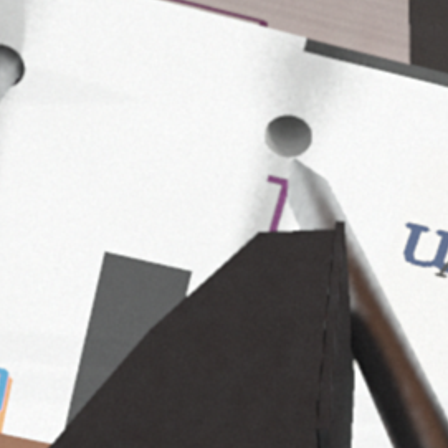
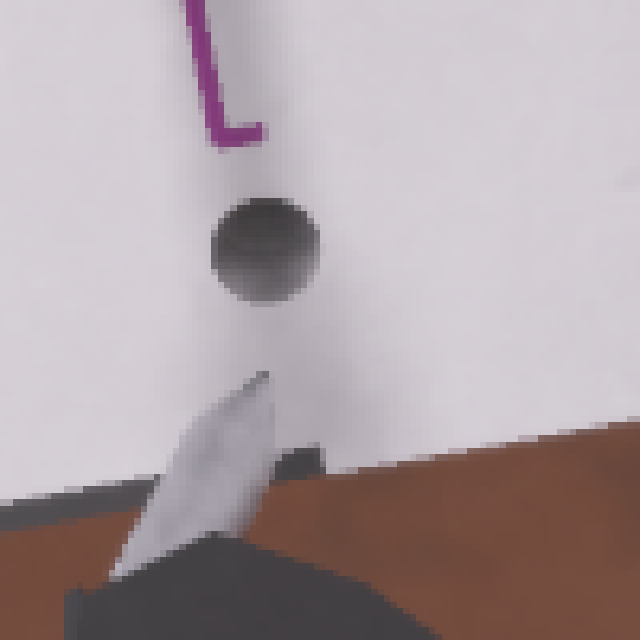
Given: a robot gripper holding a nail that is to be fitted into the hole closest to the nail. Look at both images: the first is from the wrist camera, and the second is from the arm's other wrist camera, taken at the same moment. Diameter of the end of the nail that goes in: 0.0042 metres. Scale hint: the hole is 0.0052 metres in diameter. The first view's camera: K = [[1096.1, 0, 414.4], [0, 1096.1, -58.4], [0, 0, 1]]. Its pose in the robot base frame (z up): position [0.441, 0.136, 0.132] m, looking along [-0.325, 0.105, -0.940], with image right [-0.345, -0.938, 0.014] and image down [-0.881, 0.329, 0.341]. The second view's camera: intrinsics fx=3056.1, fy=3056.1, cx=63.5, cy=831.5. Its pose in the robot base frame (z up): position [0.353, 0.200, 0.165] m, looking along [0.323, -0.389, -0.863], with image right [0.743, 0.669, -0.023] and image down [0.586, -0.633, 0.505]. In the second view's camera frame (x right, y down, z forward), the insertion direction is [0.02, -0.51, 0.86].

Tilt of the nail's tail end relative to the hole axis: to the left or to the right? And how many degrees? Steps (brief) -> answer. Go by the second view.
Tip at (265, 377)
10 mm back along its center line: (207, 497)
If it were straight, that would be at (273, 468)
The difference has a component of 68.7 px to the left
At about 23.97 px/mm, that's 68.7 / 23.97 = 2.9 mm
Its tail end leans asin(2.9 / 10) = 17° that way, so its tip points to the right
Answer: left, 17°

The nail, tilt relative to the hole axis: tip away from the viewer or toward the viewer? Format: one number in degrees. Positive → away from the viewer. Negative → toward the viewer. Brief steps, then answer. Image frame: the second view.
Tip at (265, 377)
10 mm back along its center line: (207, 497)
If it were straight, that would be at (273, 468)
The difference has a component of 27.2 px away from the viewer
At about 21.99 px/mm, that's 27.2 / 21.99 = 1.2 mm
Its tail end leans asin(1.2 / 10) = 7° that way, so its tip points toward the viewer
Answer: -7

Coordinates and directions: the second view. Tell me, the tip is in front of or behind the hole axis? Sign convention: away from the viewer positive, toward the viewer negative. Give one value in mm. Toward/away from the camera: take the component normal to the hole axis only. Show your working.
The second view: tip at (265, 377), hole at (265, 251)
The first view: tip at (294, 161), hole at (288, 136)
Let g be the gap along the axis, d the offset away from the second view's camera, and s the offset to the right in the second view
s ≈ -0.6 mm
In the second view it looks 5.5 mm out along the axis: 0.34 g + 0.94 d + 0.01 s = 5.5
In the first view it looks 2.3 mm out along the axis: 0.51 g - 0.85 d - 0.14 s = 2.3
Solving: g = 8.8 mm, d = 2.7 mm
Answer: 2.7

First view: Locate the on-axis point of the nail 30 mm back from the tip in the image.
(386, 359)

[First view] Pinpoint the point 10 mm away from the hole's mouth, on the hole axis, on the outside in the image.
(278, 188)

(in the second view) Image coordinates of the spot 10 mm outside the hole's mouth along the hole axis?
(273, 329)

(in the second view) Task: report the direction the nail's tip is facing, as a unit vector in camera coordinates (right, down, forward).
[0.29, -0.61, 0.73]

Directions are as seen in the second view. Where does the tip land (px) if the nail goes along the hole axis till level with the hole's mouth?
(258, 306)

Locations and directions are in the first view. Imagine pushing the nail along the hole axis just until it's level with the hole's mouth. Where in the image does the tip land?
(301, 117)
